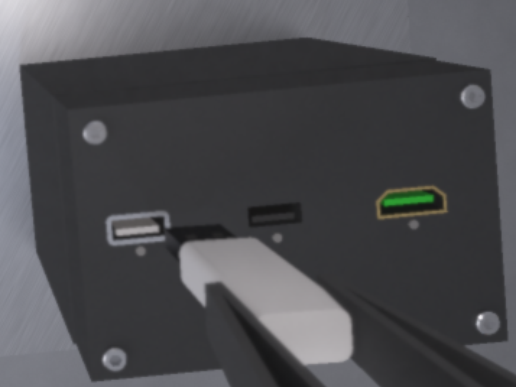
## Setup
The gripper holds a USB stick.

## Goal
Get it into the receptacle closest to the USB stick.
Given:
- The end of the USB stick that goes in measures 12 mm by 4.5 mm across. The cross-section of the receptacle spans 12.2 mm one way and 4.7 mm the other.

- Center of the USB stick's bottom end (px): [192, 235]
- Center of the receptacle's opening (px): [138, 228]
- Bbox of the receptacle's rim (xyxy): [110, 215, 166, 241]
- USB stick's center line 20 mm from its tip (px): [241, 280]
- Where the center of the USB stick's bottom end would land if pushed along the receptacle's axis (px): [172, 216]
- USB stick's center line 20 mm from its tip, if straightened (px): [242, 283]
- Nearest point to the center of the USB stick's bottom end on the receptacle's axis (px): [155, 248]

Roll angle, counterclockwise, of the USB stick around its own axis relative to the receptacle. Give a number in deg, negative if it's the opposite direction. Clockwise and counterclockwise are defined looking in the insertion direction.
-2

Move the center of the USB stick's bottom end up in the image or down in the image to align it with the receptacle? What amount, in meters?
0.0027 m down

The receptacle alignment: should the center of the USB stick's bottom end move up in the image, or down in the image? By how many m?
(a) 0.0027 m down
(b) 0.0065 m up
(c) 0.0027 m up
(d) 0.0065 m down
a

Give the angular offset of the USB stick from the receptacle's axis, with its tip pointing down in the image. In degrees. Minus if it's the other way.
+1

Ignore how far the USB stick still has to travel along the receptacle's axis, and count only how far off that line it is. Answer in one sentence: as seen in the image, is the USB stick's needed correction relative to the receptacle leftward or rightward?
Its needed correction is leftward.

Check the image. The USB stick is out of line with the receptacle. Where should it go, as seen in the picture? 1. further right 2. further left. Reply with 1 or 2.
2
